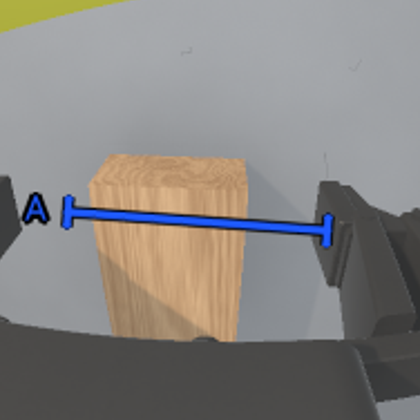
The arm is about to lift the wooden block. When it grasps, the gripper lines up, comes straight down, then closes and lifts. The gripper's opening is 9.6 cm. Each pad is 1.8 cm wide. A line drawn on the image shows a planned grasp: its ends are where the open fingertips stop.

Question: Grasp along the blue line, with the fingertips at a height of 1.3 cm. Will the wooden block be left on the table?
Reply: No
